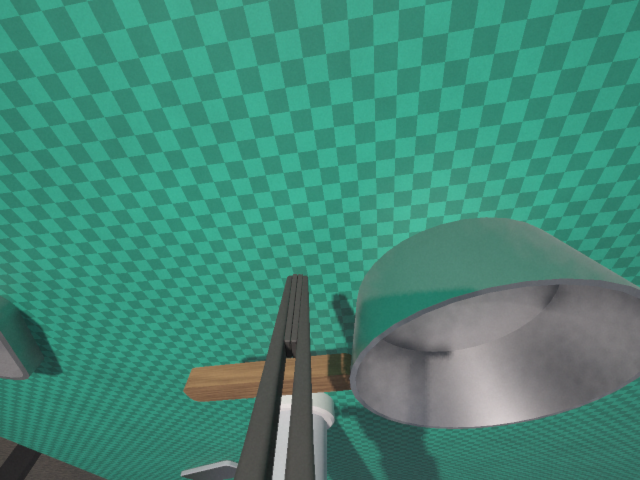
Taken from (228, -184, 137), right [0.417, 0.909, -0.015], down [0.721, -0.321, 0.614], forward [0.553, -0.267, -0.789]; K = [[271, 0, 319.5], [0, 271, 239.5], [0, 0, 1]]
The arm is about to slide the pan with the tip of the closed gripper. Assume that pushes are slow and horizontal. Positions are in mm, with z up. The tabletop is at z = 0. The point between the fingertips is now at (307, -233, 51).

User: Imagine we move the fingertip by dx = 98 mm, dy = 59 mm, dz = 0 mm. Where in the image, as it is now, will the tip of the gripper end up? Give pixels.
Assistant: (459, 359)

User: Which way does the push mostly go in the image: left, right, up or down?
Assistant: right

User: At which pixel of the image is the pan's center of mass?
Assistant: (455, 322)

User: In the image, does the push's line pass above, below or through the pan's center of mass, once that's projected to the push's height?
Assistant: Through it

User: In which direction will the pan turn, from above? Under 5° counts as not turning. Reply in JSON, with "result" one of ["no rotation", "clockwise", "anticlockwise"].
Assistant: {"result": "no rotation"}

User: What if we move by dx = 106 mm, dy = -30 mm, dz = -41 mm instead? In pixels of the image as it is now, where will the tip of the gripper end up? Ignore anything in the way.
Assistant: (329, 338)

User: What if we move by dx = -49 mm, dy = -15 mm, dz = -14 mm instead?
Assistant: (214, 193)

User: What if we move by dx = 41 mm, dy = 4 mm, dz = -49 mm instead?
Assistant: (337, 265)
